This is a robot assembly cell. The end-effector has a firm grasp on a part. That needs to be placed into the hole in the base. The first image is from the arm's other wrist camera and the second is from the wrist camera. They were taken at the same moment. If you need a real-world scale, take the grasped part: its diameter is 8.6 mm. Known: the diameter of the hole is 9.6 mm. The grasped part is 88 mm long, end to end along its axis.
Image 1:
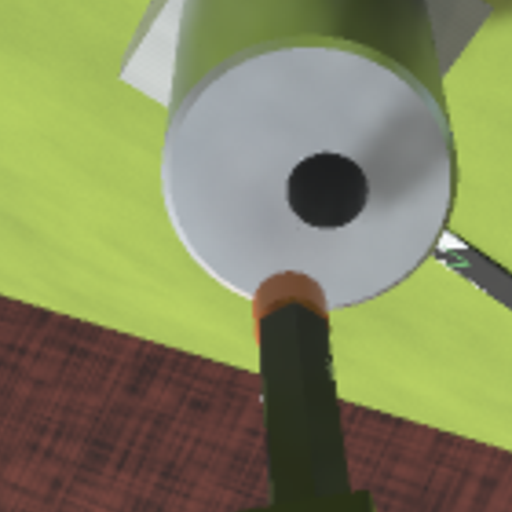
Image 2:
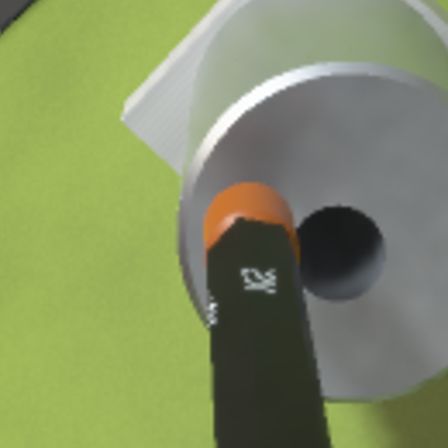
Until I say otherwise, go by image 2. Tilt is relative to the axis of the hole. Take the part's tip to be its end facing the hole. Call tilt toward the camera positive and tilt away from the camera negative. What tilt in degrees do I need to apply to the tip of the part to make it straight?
-3°
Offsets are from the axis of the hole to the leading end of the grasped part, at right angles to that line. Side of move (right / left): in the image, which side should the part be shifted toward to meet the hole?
Right
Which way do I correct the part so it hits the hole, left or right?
right
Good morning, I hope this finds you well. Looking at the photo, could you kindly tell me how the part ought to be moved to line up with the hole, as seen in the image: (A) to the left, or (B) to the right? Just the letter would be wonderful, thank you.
B
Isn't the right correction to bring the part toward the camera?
No
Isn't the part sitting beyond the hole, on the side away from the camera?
No
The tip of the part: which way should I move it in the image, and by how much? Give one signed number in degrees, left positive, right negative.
-2°
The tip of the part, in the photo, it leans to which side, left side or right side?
left
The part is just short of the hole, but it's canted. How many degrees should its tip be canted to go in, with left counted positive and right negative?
-2°
